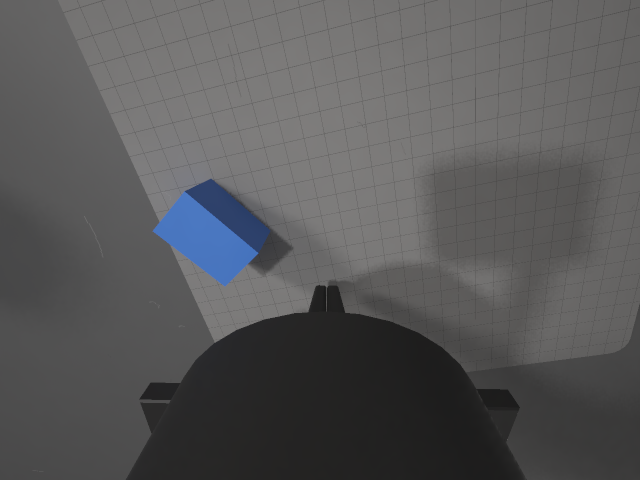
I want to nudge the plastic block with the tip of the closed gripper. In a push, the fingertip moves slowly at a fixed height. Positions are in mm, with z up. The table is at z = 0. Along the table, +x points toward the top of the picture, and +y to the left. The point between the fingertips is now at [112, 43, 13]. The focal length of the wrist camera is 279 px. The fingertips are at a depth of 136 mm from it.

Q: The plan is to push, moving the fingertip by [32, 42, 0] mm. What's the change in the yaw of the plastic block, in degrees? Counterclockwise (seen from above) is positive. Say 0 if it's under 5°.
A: 20
